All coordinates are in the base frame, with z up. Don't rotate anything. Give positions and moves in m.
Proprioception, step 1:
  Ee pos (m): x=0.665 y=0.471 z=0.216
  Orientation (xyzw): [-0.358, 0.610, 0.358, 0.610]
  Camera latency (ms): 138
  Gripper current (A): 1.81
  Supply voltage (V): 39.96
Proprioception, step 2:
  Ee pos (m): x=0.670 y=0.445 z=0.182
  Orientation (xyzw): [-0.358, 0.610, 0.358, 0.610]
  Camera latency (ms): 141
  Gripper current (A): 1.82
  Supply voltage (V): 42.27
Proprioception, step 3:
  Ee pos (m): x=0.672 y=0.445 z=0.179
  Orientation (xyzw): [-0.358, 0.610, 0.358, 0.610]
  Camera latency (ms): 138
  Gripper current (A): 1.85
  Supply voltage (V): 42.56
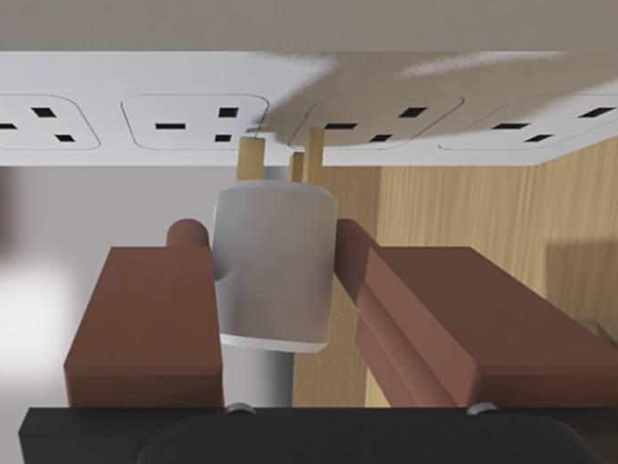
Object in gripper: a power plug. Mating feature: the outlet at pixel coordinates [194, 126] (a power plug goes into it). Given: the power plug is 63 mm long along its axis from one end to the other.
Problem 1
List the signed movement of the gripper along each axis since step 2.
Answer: x=0.002 y=0.000 z=-0.003
